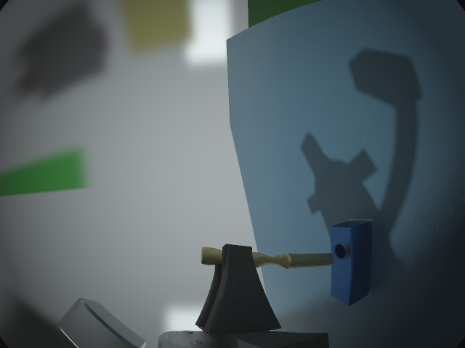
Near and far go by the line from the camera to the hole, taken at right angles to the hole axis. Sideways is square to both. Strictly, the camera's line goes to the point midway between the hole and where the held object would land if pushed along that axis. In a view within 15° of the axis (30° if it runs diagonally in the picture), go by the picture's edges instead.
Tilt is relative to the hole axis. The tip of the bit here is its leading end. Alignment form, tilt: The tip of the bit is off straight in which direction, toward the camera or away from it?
The tip is off straight by 13° away from the camera.

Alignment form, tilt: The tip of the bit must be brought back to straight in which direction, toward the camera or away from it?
The tip must be brought back 13° toward the camera.

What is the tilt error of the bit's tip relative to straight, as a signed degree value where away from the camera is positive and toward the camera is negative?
+13°

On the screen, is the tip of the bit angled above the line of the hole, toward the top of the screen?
No

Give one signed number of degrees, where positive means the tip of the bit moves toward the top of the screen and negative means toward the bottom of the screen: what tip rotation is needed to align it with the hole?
11

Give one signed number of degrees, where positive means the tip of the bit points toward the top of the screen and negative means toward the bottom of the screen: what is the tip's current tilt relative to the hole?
-11

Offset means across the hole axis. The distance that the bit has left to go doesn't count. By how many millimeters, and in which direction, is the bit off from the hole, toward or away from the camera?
4 mm away from the camera

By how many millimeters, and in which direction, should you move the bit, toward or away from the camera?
4 mm toward the camera

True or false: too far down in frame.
True

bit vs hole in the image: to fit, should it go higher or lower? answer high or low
high

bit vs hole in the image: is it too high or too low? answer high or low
low
